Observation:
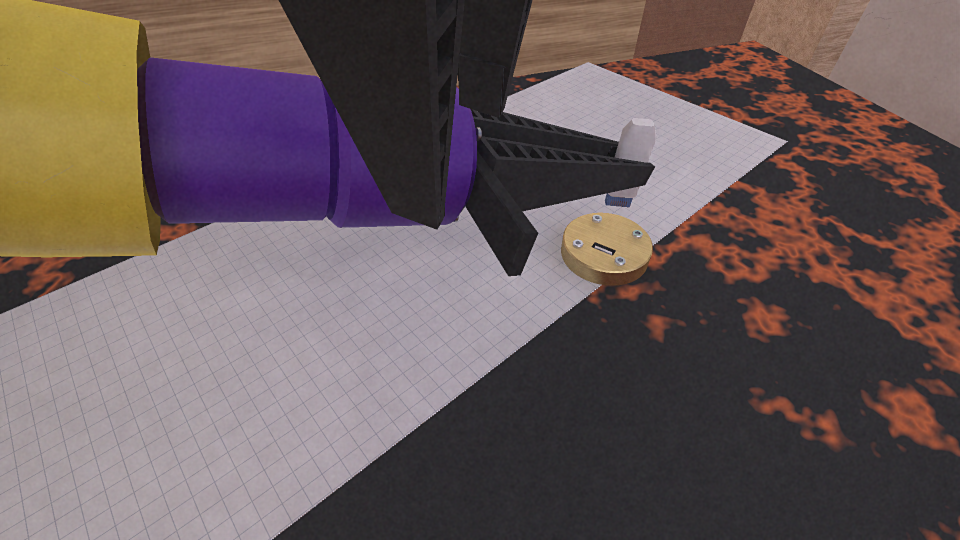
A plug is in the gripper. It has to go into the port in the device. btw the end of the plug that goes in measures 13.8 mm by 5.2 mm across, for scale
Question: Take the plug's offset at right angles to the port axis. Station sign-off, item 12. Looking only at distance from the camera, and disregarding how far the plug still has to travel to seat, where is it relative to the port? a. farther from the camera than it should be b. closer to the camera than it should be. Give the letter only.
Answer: a
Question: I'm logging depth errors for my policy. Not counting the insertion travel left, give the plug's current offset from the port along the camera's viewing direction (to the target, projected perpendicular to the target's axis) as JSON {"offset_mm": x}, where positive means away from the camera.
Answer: {"offset_mm": 4.8}
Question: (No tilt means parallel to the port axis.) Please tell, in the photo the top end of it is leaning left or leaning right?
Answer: right
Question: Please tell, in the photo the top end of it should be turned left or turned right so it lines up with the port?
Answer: left
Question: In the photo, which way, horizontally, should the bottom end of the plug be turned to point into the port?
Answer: Right
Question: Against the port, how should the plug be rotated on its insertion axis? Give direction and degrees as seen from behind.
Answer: Clockwise 28.5°
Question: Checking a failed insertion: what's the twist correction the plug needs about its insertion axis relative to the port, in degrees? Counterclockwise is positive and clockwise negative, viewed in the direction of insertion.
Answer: -28.5°
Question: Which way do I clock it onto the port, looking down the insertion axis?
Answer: Clockwise
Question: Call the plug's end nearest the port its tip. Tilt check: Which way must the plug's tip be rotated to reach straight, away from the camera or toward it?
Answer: The tip must be rotated 1.8° away from the camera.
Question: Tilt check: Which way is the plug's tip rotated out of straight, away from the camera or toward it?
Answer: The tip is rotated 1.8° toward the camera.
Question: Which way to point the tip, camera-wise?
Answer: Away from the camera.
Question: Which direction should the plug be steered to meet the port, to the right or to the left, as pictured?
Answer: It should be steered to the left.
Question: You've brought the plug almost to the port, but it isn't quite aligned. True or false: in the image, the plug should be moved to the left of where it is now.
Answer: True
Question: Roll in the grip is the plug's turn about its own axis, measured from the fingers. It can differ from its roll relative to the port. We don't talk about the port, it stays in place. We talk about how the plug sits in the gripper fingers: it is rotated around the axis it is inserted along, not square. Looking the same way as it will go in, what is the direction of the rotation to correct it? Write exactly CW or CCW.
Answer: CCW
